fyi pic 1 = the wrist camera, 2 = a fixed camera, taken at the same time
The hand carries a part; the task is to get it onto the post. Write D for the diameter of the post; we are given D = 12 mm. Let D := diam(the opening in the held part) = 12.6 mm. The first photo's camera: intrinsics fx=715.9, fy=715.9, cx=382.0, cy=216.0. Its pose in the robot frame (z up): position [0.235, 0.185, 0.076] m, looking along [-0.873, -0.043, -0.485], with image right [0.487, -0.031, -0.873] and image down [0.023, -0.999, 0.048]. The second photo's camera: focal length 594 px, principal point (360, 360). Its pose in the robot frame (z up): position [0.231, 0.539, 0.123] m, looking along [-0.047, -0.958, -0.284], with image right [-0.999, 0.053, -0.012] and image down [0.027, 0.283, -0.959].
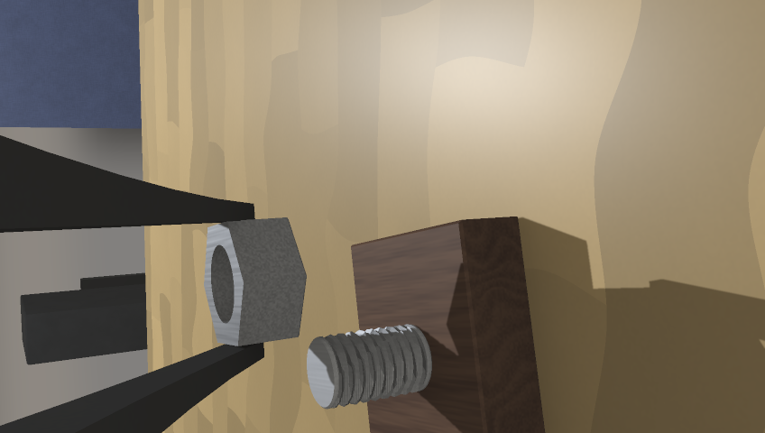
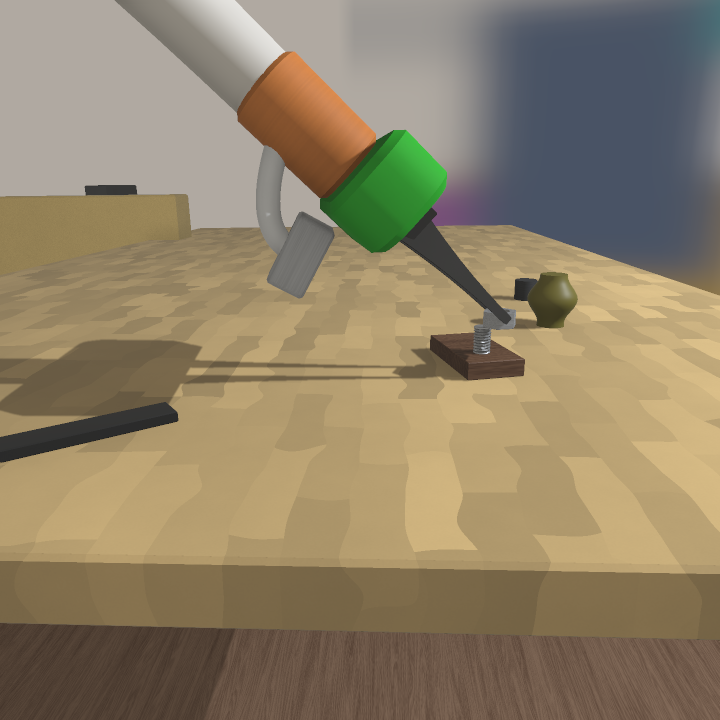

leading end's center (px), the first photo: (281, 277)
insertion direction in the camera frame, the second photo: [0.01, 0.96, 0.28]
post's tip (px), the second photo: (482, 326)
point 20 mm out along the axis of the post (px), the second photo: (484, 296)
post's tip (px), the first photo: (319, 373)
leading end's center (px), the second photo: (499, 326)
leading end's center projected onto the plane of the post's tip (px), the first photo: (300, 275)
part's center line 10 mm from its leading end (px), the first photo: (223, 283)
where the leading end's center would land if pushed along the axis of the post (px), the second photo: (498, 331)
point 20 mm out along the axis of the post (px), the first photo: (196, 393)
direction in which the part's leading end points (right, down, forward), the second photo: [0.01, 0.96, 0.27]
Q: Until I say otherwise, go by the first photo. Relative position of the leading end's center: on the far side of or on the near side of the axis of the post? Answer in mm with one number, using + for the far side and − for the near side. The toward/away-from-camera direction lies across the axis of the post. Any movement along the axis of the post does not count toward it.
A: 3.5
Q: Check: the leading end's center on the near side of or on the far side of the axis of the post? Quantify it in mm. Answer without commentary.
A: 3.5 mm to the far side
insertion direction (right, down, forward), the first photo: [0.87, -0.05, 0.49]
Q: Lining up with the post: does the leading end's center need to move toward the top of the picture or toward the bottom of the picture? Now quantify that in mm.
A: 16.2 mm down
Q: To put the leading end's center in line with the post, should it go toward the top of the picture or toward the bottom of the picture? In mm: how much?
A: 16.2 mm down
